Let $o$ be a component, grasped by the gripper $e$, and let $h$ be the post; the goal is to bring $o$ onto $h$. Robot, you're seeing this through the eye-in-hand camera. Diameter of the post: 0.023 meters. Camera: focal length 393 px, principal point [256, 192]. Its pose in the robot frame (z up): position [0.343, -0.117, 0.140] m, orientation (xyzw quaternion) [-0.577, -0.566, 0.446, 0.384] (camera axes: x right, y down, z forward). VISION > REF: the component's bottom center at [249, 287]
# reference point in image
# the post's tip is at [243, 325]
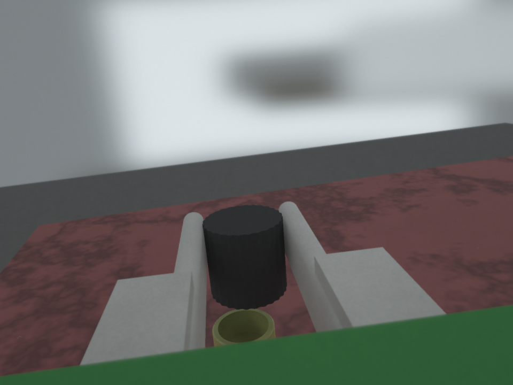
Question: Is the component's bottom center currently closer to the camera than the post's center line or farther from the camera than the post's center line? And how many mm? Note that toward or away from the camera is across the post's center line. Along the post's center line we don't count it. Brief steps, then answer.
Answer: Bottom at [249, 287], post at [243, 325]
Gap along the axis ≈ 12.1 mm
Pushed straight on, it lands at [251, 315]
Its miss has a component of 9.4 px farther from the camera
Scale that way ≈ 1.64 px/mm
Offset = 9.4 / 1.64 = 5.7 mm
Final answer: 5.7 mm farther

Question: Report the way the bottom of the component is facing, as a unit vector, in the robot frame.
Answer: [0.00, 0.00, -1.00]

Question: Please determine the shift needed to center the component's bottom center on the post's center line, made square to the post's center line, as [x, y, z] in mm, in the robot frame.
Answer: [6.2, -2.8, 0.0]

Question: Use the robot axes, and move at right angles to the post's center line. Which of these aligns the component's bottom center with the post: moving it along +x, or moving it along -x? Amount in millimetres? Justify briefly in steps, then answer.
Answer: Move right ≈ -3.6 mm, along [-0.12, 0.99, 0.00]
Move farther from the camera ≈ -5.8 mm, along [-0.99, -0.12, 0.00]
x: -3.6 × -0.12 + -5.8 × -0.99 = 6.2 mm
Final answer: 6.2 mm +x
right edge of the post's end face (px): [272, 322]
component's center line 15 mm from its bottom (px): [245, 250]
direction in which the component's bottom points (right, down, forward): [0.08, 0.95, 0.31]
